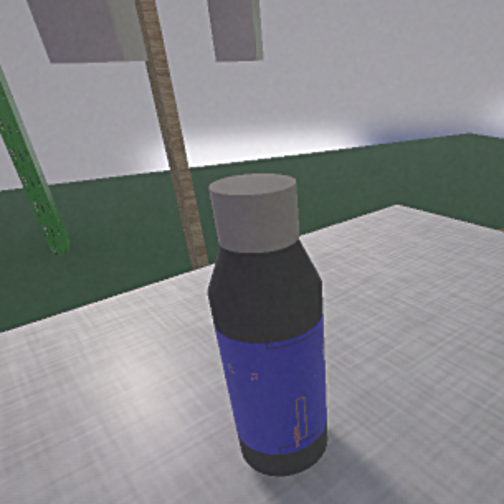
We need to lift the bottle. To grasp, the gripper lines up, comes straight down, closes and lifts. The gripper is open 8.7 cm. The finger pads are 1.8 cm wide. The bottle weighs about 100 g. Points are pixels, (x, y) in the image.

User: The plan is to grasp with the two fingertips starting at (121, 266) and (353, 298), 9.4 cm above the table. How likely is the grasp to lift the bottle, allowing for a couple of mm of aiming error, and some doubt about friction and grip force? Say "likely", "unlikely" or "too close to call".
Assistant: unlikely
